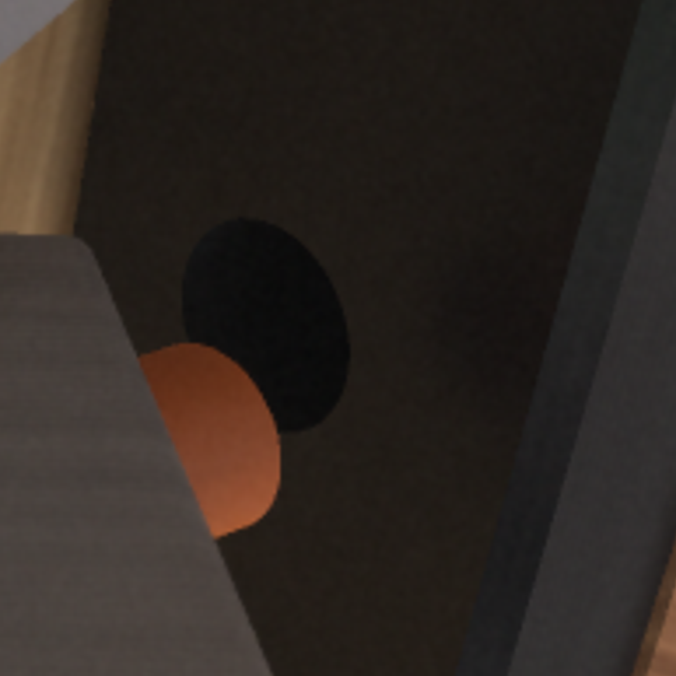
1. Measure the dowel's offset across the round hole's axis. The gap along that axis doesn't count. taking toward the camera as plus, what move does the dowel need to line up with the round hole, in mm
-5.2 mm
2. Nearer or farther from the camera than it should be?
nearer
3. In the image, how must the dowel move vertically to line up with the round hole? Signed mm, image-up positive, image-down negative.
+4.4 mm
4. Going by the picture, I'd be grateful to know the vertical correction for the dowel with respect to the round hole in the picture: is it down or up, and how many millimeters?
Up, 4.4 mm
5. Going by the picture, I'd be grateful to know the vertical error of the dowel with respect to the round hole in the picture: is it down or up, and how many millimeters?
Down, 4.4 mm
